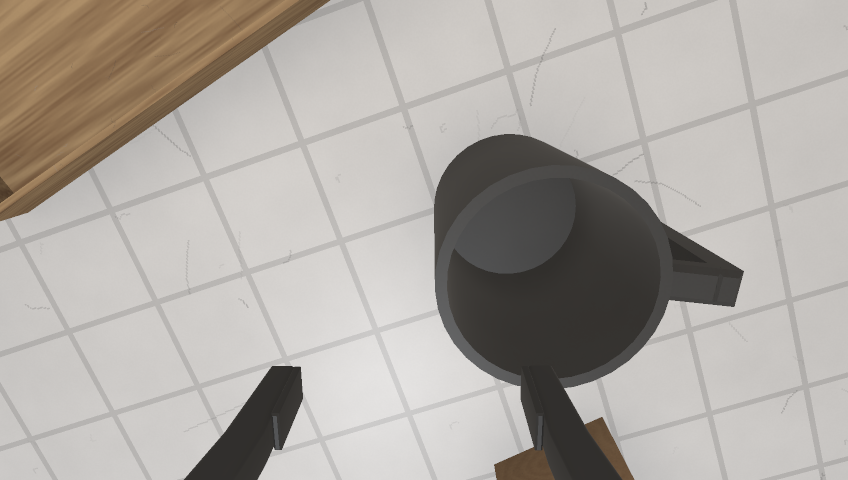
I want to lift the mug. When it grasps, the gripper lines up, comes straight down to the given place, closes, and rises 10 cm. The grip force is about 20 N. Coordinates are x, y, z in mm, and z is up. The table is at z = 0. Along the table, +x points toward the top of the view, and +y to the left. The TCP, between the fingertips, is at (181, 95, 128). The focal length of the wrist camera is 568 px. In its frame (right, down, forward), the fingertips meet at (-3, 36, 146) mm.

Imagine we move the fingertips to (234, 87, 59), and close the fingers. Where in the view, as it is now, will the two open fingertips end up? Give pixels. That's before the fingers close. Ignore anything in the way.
(360, 146) and (521, 144)

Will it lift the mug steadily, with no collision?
No

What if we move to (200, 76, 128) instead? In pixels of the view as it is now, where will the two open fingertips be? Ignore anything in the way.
(371, 311) and (599, 310)
